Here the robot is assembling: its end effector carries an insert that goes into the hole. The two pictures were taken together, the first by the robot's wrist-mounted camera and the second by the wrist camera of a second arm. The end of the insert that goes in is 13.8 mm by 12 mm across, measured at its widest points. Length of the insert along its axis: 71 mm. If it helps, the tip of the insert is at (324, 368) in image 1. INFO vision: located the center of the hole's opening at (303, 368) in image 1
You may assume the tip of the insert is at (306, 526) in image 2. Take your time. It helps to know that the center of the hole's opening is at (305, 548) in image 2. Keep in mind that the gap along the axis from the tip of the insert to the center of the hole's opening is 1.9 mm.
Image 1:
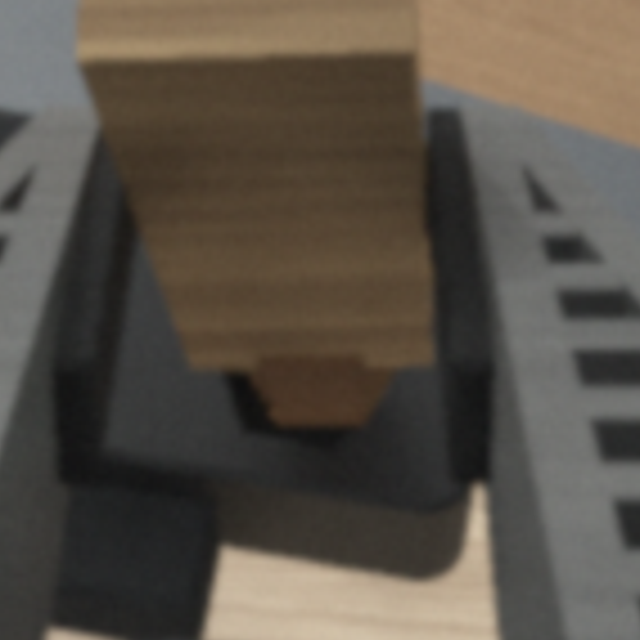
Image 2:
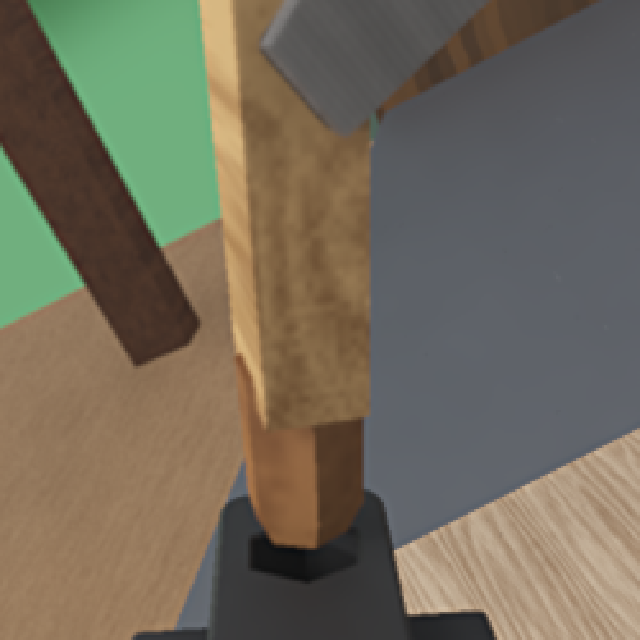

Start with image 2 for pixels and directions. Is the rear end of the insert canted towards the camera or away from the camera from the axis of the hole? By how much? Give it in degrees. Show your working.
If it were straight, the insert would be seen about 62° from end-on
It's seen about 59° from end-on
Its rear end leans 62 - 59 = 3° towards the camera, so its tip points away from the camera
Answer: 3° towards
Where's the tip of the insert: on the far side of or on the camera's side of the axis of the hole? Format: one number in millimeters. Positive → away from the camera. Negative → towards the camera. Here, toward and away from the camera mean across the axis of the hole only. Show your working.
Image 2: tip at (306, 526), hole at (305, 548)
Image 1: tip at (324, 368), hole at (303, 368)
Let g be the gap along the axis, d the offset away from image 2's camera, and s the offset to the right in image 2
s ≈ 0.3 mm
In image 2 it looks 2.5 mm out along the axis: 0.87 g + 0.5 d = 2.5
In image 1 it looks 1.7 mm across the axis (right is positive): 0.96 d - 0.28 s = 1.7
Solving: g = 1.8 mm, d = 1.9 mm
Answer: 1.9
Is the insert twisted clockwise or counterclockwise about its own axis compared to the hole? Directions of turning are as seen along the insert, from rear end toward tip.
Counterclockwise
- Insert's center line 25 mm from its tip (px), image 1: (303, 264)
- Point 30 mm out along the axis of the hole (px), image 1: (292, 244)
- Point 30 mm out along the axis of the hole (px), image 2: (288, 267)
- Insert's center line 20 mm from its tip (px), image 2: (296, 352)
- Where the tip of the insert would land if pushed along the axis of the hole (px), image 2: (306, 540)
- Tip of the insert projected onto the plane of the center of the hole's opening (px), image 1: (325, 375)
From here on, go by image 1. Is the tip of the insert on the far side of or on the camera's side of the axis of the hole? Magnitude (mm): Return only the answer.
0.7 mm to the camera's side
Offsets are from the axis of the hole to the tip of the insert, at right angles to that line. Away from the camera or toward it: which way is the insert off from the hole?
toward
